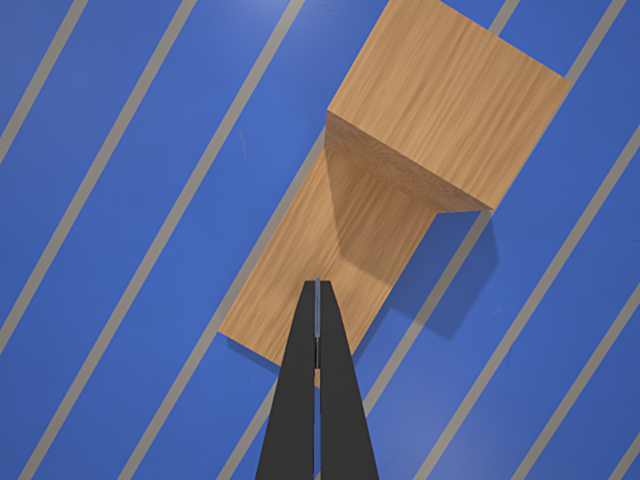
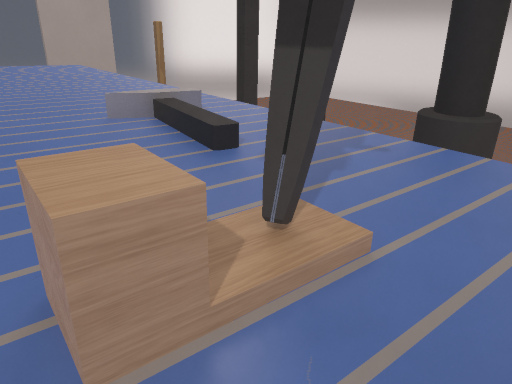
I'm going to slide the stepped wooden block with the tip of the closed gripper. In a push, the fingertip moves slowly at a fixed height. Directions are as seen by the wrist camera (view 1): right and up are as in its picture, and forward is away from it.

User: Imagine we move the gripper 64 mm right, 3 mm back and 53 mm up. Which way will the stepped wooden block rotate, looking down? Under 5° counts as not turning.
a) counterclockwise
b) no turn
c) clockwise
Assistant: a
